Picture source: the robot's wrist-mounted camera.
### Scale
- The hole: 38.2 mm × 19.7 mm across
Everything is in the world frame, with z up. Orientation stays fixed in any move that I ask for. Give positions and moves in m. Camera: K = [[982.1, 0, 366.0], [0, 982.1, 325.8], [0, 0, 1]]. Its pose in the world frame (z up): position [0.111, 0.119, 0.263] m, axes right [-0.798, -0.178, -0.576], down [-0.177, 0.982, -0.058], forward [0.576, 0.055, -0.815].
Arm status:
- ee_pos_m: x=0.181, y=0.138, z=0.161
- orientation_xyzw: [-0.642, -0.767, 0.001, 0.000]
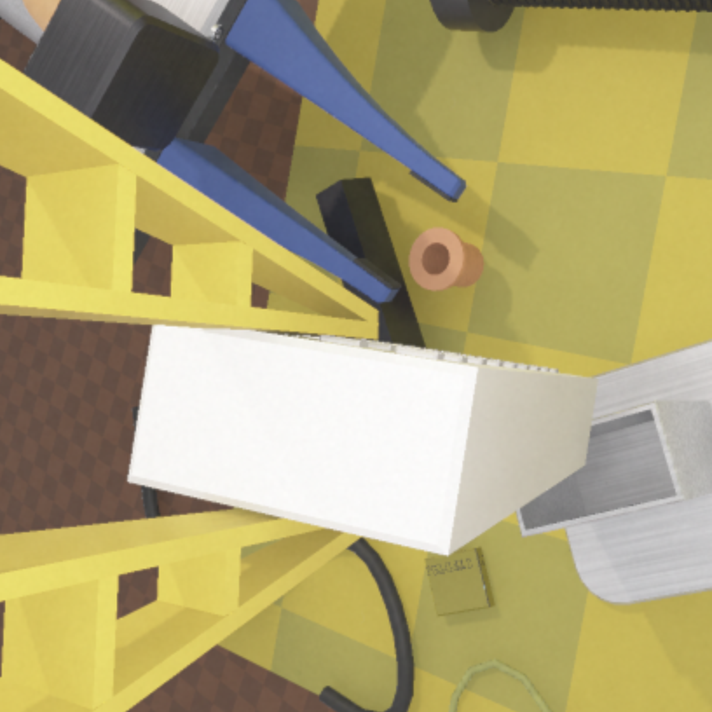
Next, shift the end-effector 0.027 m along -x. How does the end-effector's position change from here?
x=-0.027, y=0.000, z=0.000
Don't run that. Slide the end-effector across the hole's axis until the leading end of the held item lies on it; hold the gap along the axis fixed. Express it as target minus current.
x=-0.014, y=0.012, z=0.000
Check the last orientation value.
[-0.642, -0.767, 0.001, 0.000]
